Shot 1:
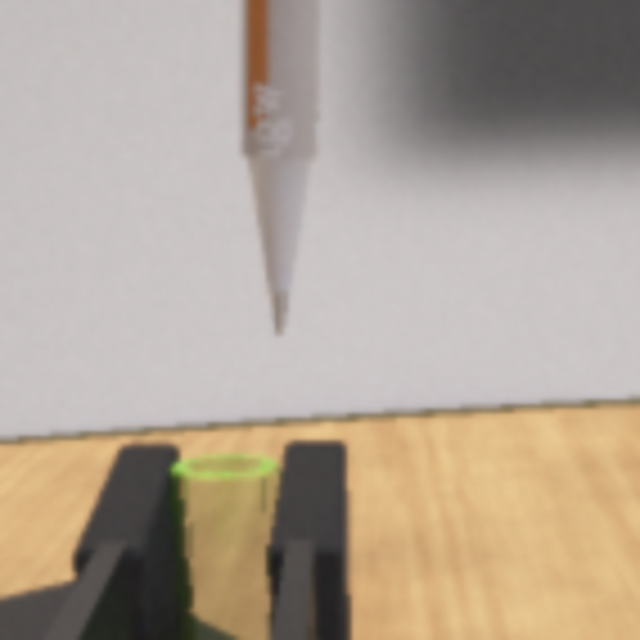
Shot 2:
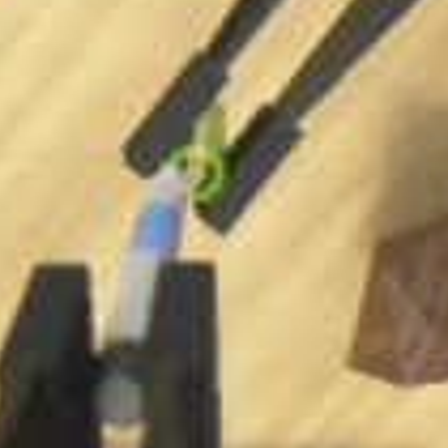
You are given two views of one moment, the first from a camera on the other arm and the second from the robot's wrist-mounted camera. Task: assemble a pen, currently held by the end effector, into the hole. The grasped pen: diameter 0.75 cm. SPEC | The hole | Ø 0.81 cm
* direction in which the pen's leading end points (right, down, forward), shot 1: [-0.01, 0.96, 0.27]
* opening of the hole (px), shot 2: [194, 174]
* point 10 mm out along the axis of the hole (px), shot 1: [222, 367]
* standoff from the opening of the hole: 13 mm
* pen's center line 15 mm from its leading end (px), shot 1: [279, 181]
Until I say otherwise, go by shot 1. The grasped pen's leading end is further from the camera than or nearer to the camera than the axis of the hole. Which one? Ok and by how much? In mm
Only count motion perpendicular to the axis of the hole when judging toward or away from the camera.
nearer, 3 mm
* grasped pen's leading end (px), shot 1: [279, 334]
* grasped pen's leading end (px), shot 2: [172, 166]
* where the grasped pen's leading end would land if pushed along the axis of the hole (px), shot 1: [283, 468]
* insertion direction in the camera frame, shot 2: [-0.03, -0.42, 0.91]
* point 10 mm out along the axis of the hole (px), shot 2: [192, 190]
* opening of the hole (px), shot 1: [225, 464]
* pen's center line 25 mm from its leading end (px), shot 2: [163, 206]
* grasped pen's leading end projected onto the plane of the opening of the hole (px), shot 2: [176, 146]
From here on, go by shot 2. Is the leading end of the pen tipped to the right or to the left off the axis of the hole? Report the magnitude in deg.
0°
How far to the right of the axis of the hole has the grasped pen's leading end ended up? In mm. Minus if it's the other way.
-4
